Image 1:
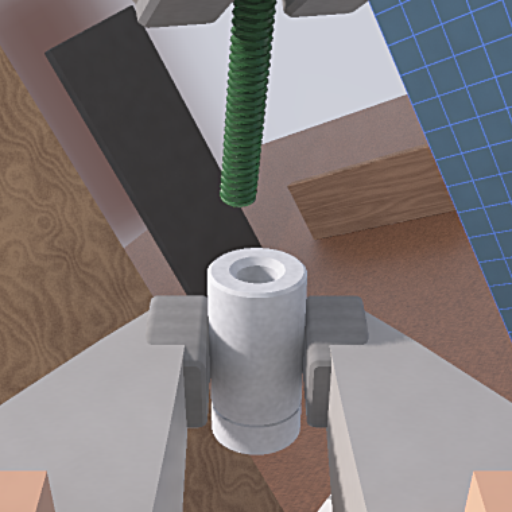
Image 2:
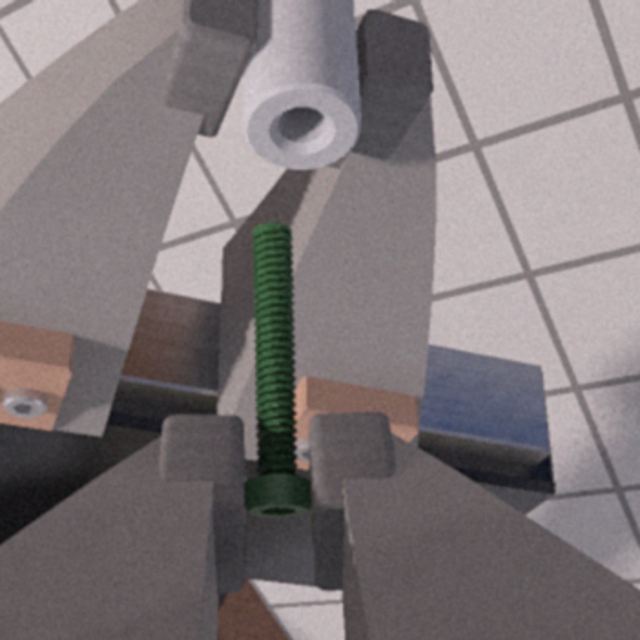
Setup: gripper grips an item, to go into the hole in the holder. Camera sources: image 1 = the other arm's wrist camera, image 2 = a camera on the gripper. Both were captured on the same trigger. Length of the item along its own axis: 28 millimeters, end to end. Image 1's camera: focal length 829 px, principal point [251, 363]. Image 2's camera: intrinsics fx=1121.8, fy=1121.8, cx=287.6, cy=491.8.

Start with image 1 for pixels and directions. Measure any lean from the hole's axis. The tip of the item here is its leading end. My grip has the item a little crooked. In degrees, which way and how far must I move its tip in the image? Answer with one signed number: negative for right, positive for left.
-4.5°

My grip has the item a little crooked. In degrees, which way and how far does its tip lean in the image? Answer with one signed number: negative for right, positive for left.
4.5°

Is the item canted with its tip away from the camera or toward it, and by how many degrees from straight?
Tip away from the camera, 11.7°

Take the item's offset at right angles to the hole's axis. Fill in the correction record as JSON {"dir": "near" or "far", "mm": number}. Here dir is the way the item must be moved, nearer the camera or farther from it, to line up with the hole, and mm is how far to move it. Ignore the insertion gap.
{"dir": "far", "mm": 3}

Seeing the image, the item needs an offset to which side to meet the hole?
The right

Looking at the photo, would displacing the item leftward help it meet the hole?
No
